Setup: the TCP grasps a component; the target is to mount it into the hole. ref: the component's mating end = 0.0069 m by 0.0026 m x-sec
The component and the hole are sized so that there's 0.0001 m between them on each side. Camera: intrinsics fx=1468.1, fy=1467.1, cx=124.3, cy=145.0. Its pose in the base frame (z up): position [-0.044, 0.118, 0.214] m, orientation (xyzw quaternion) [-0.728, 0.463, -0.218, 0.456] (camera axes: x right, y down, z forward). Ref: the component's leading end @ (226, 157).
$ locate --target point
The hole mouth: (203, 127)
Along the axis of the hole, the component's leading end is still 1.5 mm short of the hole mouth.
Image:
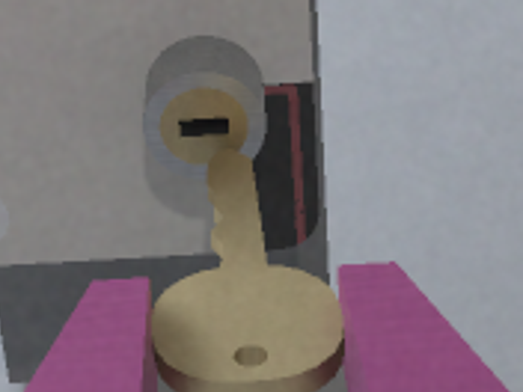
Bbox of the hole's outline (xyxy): [178, 117, 229, 137]
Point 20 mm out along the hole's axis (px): (202, 199)
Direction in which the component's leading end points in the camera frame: [0.00, -0.50, 0.87]
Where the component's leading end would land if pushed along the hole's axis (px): (226, 151)
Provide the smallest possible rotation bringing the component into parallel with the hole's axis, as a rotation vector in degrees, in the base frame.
[0, 1, -3]
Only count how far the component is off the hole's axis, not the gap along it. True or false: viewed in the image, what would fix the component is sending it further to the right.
False
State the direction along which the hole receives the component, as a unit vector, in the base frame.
[0.90, 0.43, 0.00]
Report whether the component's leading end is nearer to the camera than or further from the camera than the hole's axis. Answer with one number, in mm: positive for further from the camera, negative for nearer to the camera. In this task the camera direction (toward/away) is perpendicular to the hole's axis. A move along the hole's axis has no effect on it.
4.1
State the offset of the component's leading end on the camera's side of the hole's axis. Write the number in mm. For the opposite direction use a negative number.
-4.1
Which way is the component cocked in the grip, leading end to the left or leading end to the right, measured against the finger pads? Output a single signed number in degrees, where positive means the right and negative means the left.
-1
